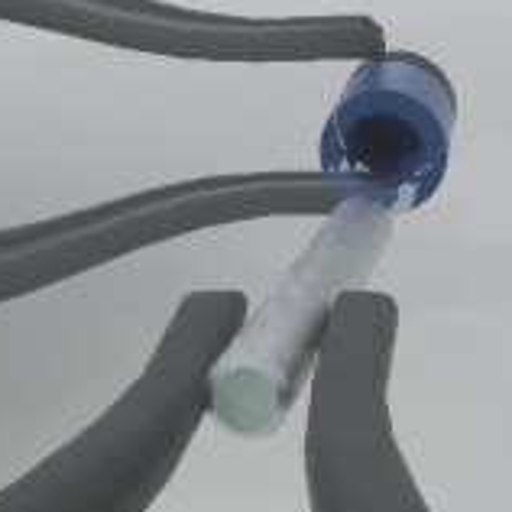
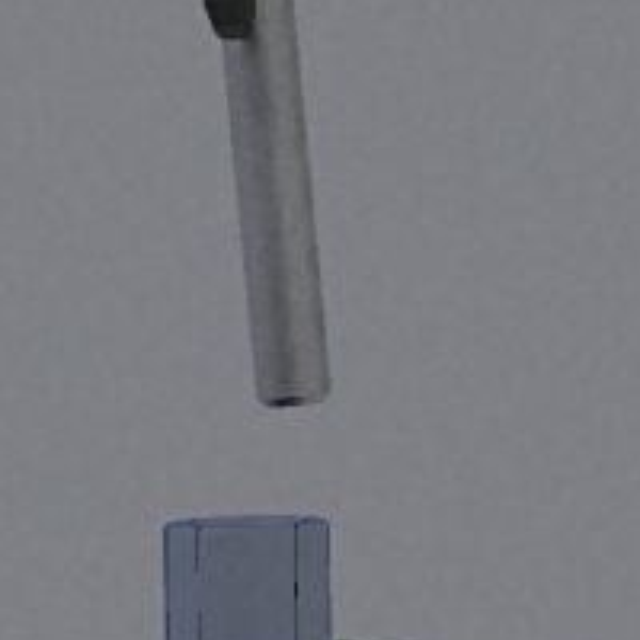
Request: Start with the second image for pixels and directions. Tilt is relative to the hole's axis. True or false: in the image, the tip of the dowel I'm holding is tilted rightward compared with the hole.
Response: True

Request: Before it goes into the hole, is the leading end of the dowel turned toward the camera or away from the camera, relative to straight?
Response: away

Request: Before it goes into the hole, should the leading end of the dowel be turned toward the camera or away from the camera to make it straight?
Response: toward

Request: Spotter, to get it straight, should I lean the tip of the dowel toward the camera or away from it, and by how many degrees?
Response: Toward the camera, 3.0°

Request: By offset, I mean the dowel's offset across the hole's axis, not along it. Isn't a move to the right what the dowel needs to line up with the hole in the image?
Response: No

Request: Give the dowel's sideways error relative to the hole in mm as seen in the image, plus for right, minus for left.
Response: +4.9 mm

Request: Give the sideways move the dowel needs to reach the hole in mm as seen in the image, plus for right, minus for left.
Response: -4.9 mm

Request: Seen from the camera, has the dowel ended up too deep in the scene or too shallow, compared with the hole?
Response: Too shallow

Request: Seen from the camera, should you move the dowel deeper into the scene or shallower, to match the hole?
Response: Deeper

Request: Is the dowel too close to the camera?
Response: Yes.
